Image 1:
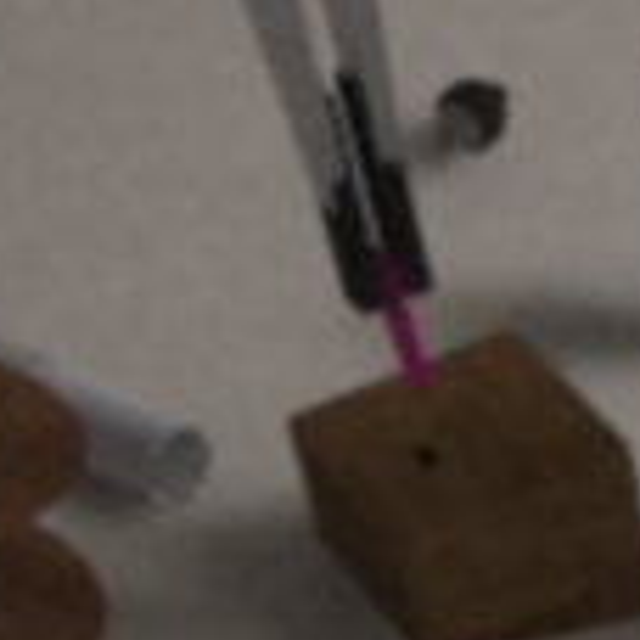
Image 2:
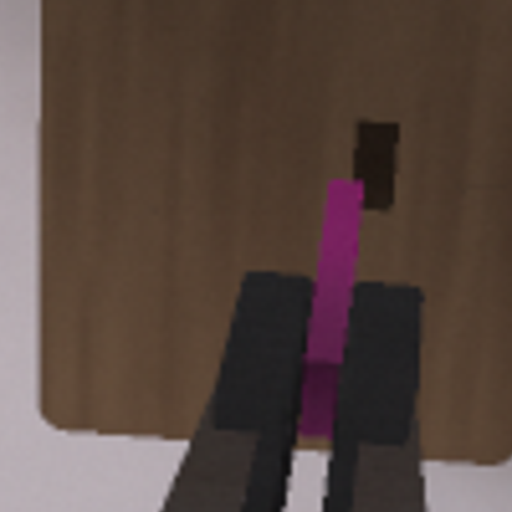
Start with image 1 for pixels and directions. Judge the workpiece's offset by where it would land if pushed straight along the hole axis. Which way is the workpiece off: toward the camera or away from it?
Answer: Toward the camera, 1.0 mm.
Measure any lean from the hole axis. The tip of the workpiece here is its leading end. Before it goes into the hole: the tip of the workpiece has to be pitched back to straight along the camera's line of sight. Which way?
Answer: Away from the lens
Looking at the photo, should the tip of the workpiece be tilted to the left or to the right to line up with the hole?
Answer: To the left.
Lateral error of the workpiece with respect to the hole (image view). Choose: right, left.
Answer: Right
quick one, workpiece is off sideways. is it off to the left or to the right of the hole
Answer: to the right
